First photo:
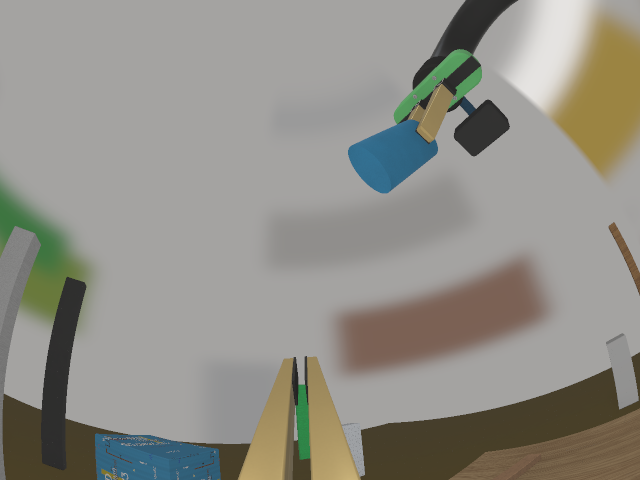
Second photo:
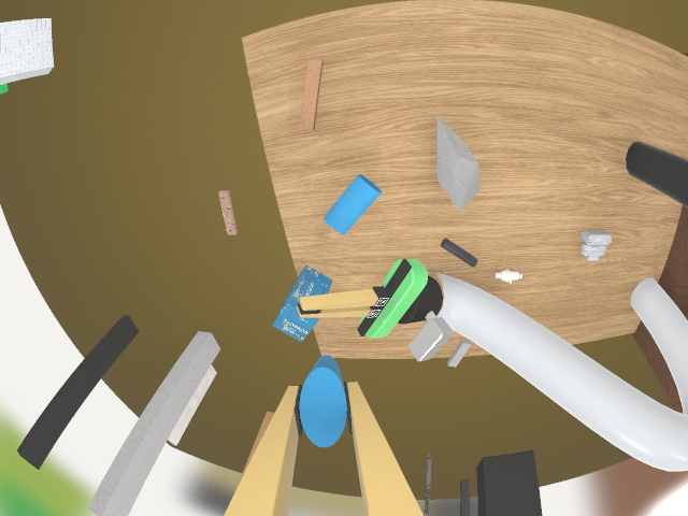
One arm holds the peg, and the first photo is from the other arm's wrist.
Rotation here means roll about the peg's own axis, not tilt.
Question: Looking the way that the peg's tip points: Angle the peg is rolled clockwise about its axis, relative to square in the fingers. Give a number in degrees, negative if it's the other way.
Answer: 4
